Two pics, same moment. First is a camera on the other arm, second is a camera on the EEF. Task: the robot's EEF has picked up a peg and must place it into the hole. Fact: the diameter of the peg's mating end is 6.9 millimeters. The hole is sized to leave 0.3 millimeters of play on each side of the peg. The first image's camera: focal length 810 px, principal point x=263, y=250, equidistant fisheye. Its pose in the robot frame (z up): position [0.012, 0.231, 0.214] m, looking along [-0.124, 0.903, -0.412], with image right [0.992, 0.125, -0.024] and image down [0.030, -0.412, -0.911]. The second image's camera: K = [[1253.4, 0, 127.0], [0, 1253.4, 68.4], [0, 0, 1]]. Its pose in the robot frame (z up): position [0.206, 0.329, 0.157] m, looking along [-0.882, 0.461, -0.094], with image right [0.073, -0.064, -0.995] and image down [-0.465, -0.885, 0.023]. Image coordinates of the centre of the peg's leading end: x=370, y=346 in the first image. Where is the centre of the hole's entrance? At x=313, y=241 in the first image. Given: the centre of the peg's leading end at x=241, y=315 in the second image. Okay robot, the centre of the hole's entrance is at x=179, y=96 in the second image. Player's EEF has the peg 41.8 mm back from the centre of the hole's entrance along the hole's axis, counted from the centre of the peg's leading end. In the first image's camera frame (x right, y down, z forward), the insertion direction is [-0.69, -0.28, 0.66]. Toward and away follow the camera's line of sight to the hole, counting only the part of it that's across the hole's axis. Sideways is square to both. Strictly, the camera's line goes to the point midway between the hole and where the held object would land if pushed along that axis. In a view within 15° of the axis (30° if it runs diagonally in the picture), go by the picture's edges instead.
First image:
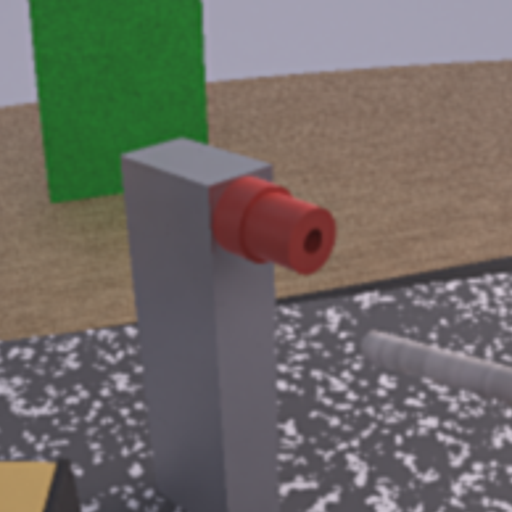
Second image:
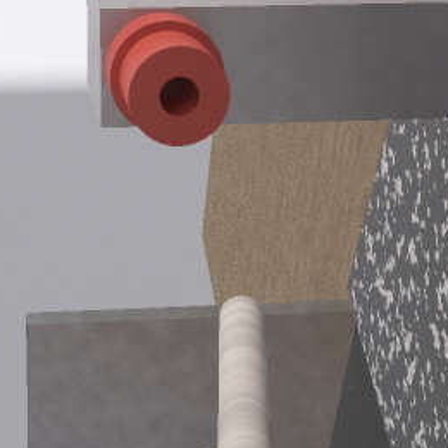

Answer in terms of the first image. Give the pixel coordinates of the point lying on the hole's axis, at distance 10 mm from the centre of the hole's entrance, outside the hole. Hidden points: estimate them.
x=341, y=252
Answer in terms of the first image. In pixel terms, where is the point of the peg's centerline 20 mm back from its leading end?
x=442, y=366
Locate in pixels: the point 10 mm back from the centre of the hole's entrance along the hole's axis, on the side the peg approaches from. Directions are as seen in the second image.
x=187, y=108
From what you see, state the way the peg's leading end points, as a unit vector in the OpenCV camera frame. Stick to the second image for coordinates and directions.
[0.08, -0.24, 0.97]
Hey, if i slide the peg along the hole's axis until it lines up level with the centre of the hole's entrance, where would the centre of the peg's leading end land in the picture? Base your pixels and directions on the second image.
x=200, y=230
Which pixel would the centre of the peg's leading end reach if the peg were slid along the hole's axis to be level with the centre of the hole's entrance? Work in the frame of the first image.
x=242, y=287
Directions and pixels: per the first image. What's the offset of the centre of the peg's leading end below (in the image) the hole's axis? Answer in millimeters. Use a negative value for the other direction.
18.2
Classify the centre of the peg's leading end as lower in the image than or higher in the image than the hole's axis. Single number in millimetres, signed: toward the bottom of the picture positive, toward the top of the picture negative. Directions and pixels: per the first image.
18.2
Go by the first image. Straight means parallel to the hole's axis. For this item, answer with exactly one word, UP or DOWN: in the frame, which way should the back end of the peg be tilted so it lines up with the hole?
DOWN
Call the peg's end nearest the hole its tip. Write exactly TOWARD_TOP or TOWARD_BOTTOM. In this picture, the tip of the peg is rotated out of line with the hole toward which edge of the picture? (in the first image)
TOWARD_BOTTOM
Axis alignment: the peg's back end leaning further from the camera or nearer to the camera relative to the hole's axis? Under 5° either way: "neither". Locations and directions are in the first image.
nearer
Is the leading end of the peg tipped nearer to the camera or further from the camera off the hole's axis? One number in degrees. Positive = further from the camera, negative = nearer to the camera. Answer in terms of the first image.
8
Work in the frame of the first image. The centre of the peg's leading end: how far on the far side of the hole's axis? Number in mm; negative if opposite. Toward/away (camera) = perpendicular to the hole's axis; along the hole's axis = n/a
-19.5
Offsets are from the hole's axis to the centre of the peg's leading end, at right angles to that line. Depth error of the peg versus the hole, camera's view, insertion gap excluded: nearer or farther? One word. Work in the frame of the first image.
nearer
